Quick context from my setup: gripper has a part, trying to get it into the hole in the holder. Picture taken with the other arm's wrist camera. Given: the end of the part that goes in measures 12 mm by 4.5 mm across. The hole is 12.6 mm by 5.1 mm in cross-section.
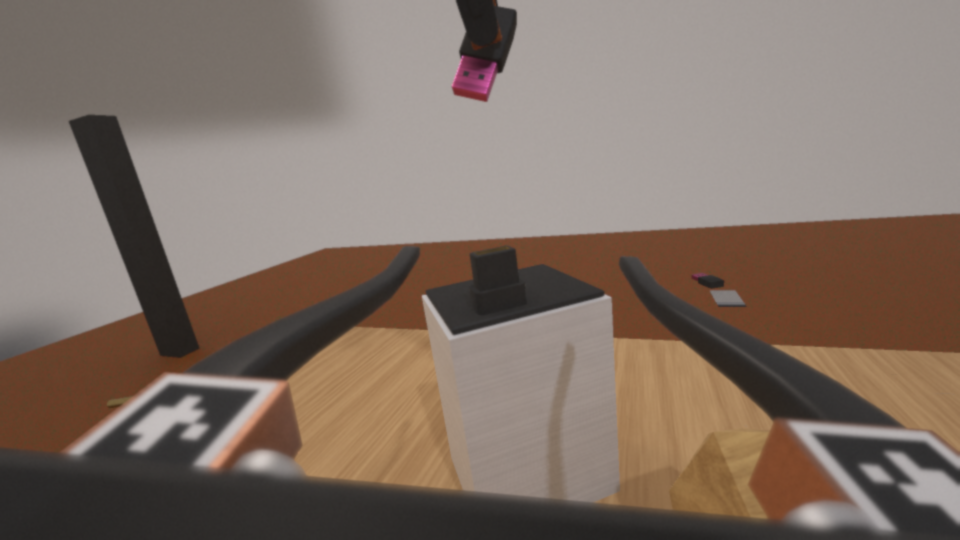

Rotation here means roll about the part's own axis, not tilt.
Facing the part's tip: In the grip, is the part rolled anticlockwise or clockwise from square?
anticlockwise
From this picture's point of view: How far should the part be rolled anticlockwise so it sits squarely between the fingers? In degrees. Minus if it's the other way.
-12
